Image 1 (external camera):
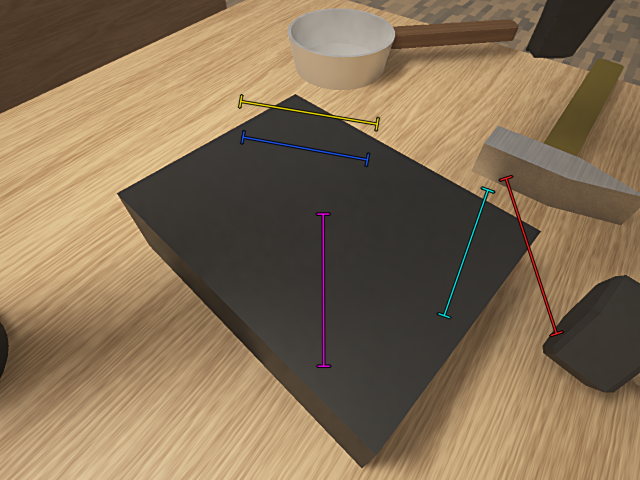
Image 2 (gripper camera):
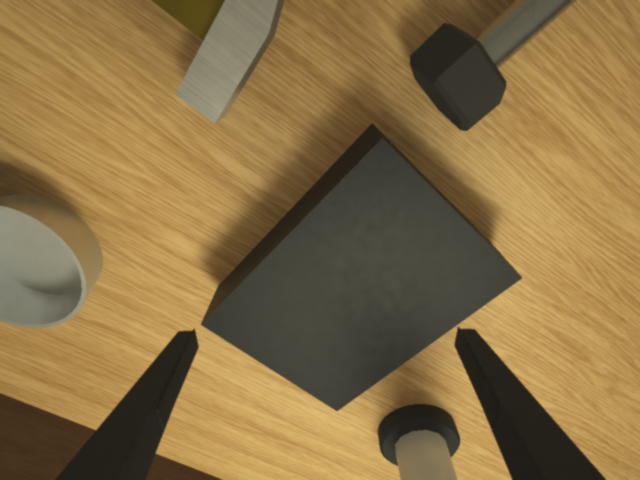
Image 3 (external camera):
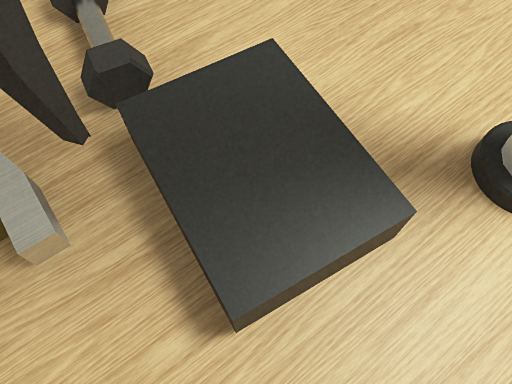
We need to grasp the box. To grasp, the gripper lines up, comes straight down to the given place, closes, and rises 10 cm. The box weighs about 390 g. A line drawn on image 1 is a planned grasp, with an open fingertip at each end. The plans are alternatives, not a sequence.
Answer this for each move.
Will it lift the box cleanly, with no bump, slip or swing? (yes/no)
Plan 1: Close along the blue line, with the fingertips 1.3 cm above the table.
no
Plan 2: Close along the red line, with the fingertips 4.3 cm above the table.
no
